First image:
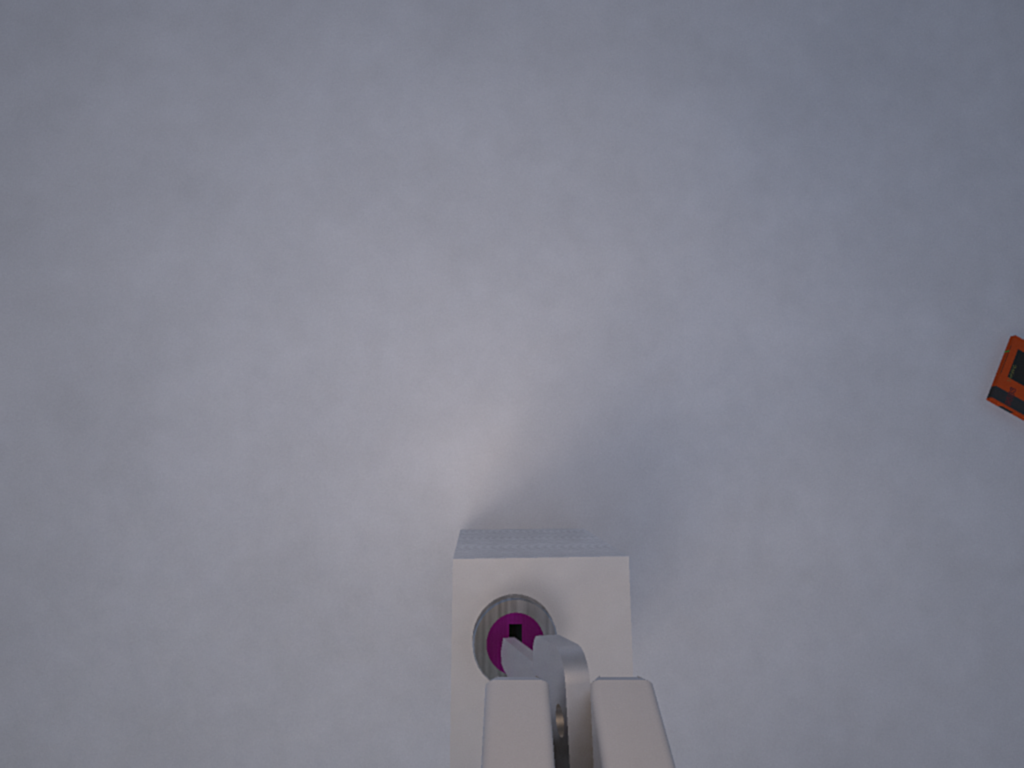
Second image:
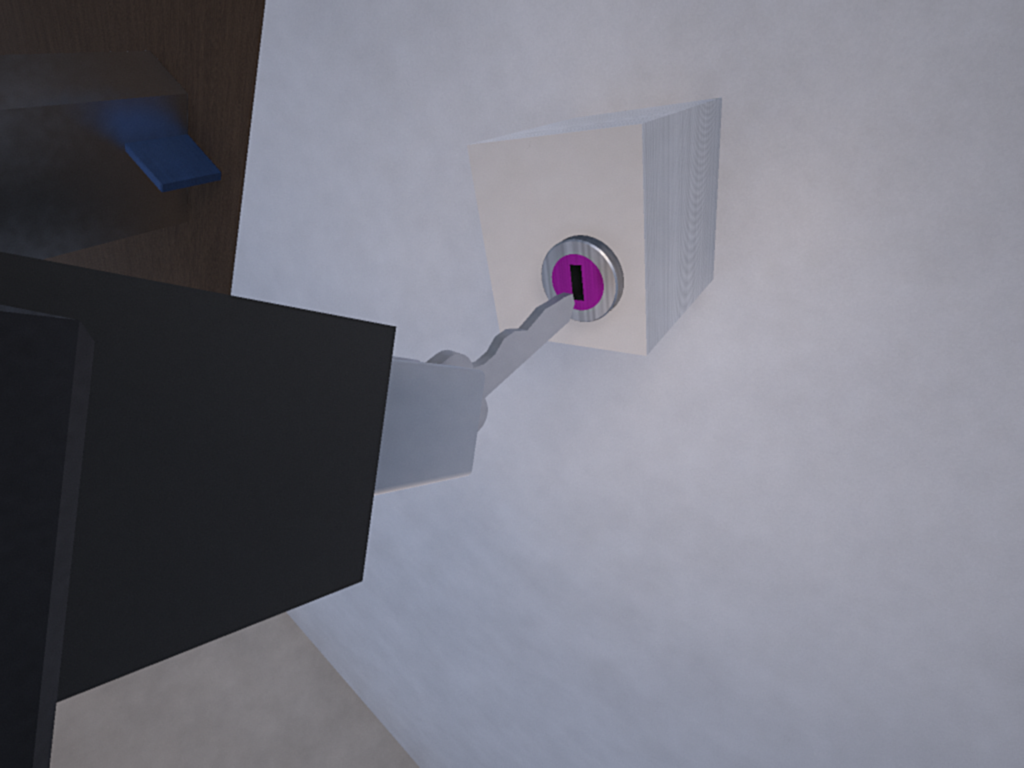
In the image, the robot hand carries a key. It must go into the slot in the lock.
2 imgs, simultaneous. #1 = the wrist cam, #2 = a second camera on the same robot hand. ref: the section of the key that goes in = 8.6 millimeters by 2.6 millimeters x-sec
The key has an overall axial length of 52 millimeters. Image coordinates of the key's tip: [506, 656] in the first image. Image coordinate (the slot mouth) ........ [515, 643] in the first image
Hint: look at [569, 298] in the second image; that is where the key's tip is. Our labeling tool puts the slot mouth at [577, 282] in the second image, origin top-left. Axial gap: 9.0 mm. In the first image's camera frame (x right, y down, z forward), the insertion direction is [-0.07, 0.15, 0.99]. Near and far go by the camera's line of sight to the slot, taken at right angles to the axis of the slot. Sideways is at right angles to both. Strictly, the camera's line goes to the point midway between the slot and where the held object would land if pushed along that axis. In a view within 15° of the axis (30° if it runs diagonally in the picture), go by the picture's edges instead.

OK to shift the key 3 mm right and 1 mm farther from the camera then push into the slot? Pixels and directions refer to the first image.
No. Swing the key's tail end 10 degrees left and 8 degrees farther from the camera, pivoting on its tip. Then make that move, and slide it straight in.
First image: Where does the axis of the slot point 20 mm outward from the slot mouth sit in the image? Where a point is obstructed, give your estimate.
[522, 677]
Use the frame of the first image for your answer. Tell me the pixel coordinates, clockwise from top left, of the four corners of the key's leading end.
[501, 650], [512, 649], [512, 662], [501, 662]
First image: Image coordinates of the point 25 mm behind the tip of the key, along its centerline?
[532, 681]
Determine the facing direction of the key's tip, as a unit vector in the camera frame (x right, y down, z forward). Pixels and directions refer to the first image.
[-0.20, 0.32, 0.93]
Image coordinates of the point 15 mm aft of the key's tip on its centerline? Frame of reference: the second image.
[529, 332]
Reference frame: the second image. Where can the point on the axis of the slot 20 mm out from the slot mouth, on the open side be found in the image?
[533, 313]
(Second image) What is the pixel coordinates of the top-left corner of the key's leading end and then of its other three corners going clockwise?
[563, 292], [572, 293], [574, 303], [565, 301]
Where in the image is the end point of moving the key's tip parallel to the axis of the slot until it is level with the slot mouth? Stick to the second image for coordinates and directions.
[587, 284]
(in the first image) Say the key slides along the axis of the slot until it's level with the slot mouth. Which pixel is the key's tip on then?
[504, 642]
